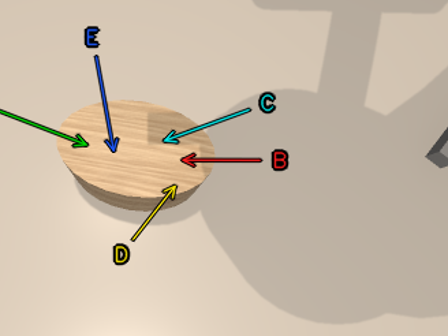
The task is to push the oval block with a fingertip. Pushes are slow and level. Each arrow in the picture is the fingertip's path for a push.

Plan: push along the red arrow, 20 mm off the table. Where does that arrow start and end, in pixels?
From [260, 160] to [183, 160]

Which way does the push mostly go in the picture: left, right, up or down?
left

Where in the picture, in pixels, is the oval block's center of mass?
[135, 161]

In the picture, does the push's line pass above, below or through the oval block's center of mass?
Through it

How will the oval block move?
It slides along with almost no turn.
